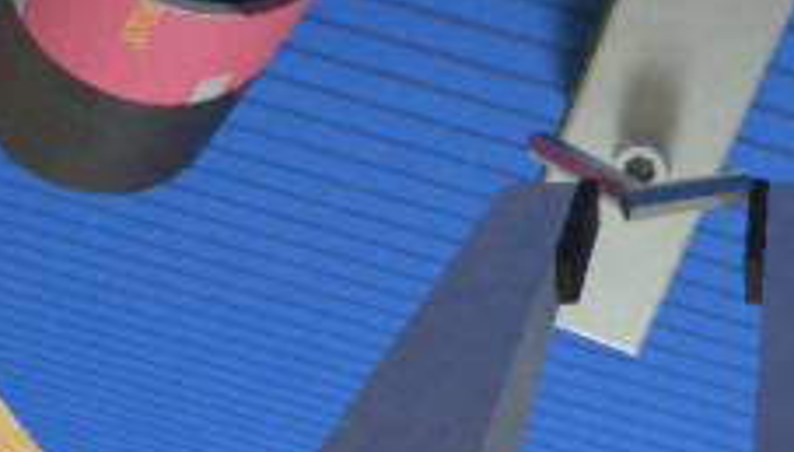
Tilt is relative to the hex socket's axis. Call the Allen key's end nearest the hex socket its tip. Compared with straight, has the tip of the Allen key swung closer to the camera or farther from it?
farther

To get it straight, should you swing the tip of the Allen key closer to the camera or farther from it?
closer

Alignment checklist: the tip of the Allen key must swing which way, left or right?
right

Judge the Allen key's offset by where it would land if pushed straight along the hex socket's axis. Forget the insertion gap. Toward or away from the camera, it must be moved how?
Away from the camera

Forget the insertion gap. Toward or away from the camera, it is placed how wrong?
Too much toward the camera

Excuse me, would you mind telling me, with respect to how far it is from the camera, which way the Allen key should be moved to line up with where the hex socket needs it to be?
Farther from the camera

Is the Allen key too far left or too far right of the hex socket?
left

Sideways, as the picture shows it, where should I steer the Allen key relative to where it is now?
Further right

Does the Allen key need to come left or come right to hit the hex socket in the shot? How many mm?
Right, 11.3 mm

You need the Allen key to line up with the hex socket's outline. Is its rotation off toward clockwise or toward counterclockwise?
It's off toward counterclockwise.
